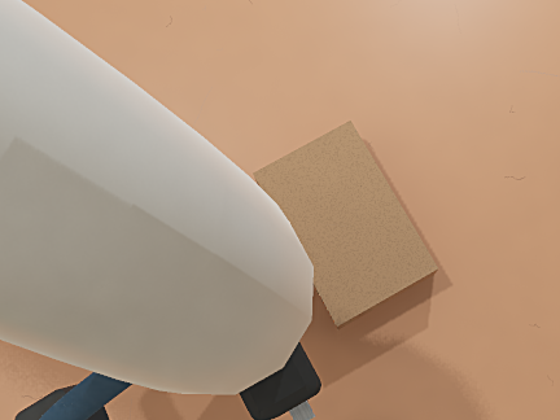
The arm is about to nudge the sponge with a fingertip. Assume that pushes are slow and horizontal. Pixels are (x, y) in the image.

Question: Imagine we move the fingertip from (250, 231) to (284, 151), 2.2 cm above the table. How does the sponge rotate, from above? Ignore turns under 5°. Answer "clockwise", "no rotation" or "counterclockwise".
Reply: clockwise
